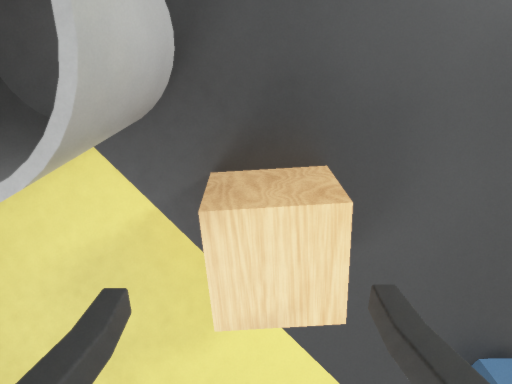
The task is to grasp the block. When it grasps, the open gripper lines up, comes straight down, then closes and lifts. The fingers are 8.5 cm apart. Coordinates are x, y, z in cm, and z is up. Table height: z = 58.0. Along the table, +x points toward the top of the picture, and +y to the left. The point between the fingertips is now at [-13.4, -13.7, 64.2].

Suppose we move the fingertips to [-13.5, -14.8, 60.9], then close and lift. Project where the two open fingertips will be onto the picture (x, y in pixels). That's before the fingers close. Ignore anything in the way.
[179, 252] and [369, 250]

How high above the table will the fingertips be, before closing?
2.9 cm

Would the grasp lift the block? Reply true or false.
true

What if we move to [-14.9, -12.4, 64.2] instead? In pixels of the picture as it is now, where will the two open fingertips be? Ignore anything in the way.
[100, 334] and [329, 330]

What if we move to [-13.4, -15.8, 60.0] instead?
[204, 240] and [384, 238]

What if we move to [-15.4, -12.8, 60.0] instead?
[145, 275] and [318, 273]

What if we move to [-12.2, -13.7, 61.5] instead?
[146, 233] and [351, 231]

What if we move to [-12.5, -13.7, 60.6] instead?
[153, 229] and [345, 227]

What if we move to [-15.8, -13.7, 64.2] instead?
[138, 352] and [361, 348]

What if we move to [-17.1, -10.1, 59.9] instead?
[97, 302] and [263, 299]

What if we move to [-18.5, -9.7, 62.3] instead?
[72, 364] and [257, 360]
